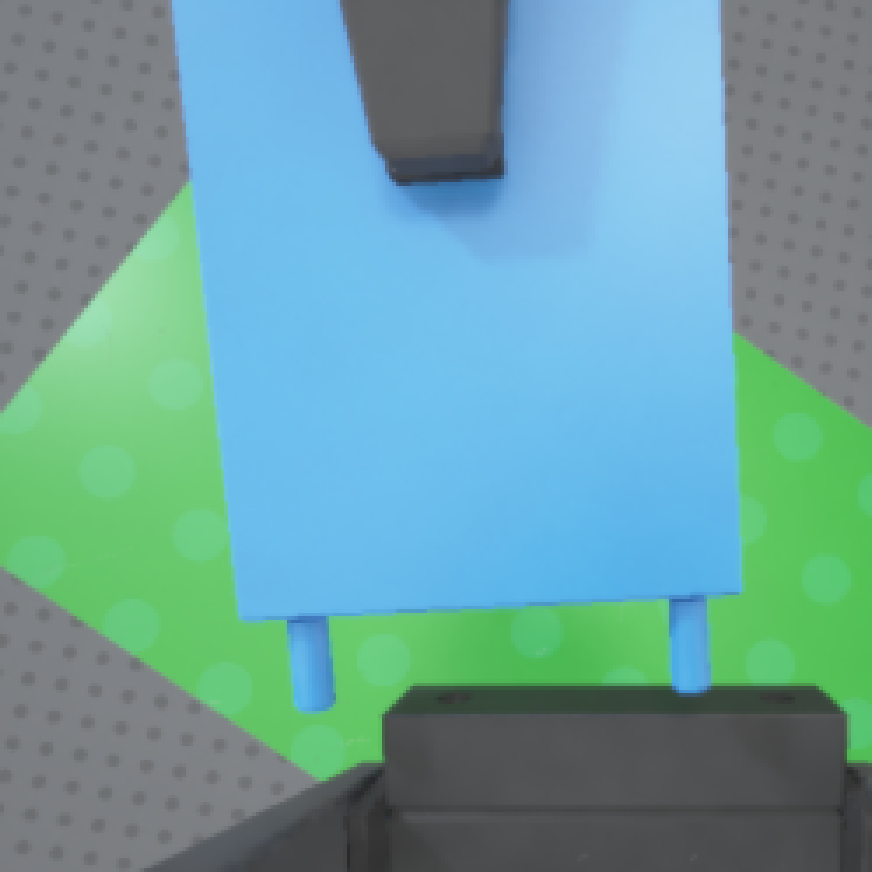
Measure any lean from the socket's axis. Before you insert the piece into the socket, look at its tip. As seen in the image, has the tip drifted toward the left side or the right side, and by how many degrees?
The right side, 3 degrees

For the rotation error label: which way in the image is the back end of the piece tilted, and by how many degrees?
Left, 3°

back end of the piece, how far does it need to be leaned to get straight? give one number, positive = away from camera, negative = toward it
-2°

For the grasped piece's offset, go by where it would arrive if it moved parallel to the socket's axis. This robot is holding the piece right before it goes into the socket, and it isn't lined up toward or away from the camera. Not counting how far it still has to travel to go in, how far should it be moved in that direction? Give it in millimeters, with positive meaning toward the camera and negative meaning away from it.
-13 mm

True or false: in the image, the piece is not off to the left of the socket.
False

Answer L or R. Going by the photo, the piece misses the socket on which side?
L
